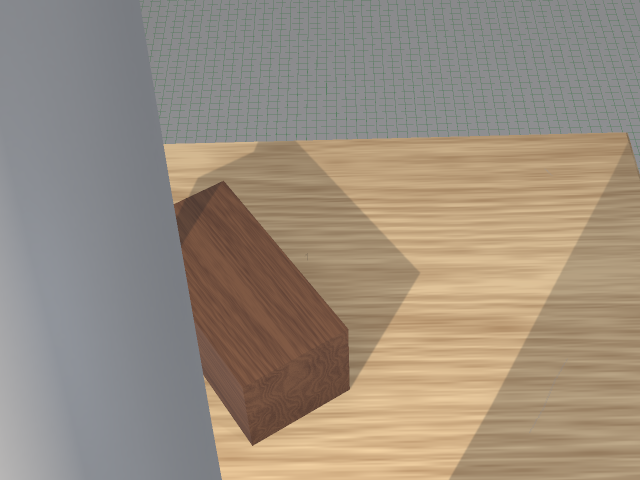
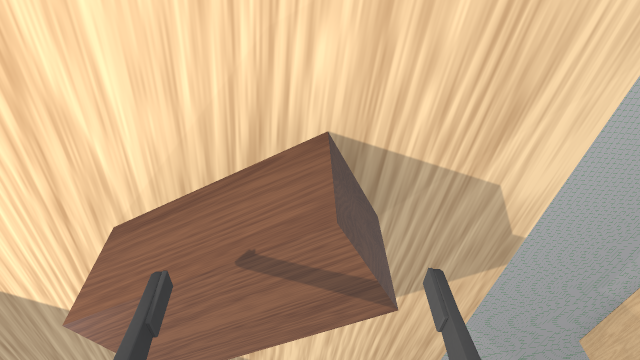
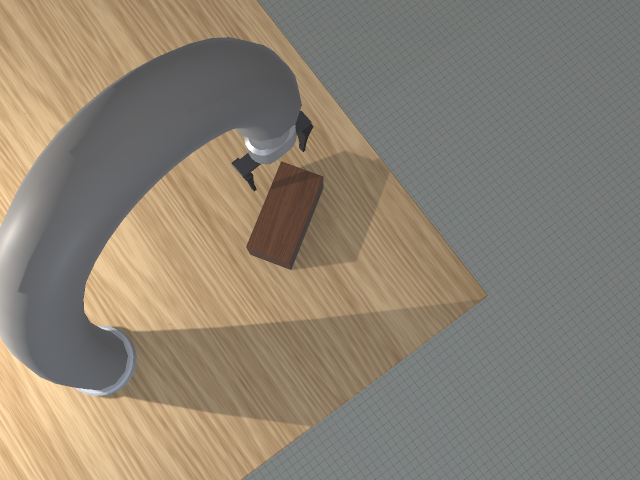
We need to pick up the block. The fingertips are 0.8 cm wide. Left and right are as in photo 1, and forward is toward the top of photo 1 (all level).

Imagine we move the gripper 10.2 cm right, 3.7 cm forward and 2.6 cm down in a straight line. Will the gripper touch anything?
Yes.
